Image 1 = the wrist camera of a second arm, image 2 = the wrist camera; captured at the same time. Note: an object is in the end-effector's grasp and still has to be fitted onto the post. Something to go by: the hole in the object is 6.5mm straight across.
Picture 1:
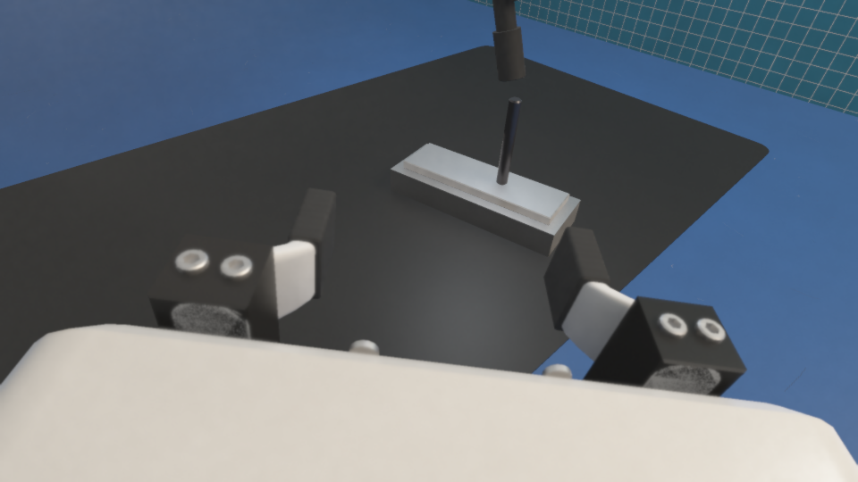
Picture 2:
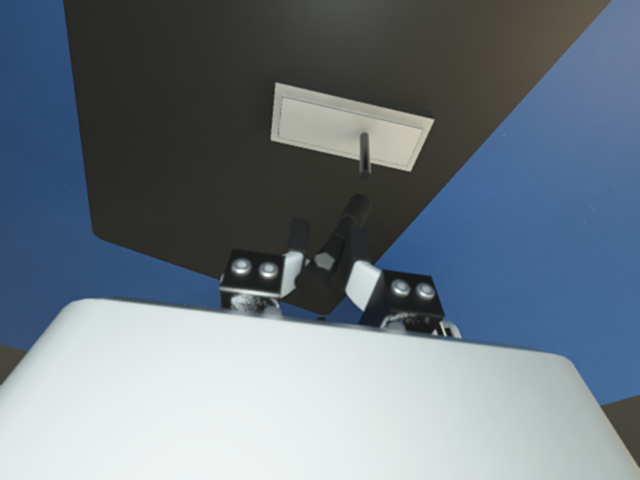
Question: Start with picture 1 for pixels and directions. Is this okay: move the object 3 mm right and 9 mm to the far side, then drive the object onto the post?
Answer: No. Tilt the object's tail end 16° right and 8° to the near side, pivoting on its leading end. Then make that move, and push it straight on.
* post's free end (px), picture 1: x=515, y=99
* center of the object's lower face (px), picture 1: x=512, y=77
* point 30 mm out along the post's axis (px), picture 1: x=526, y=33
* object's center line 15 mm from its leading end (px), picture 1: x=508, y=42
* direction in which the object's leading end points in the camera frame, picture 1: [0.20, 0.86, 0.47]
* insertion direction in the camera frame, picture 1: [-0.04, 0.76, 0.65]
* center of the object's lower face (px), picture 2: x=360, y=204
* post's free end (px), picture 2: x=365, y=175
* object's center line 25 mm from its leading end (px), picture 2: x=345, y=230
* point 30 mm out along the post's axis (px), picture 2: x=365, y=210
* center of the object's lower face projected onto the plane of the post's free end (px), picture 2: x=360, y=189
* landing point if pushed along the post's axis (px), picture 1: x=507, y=105
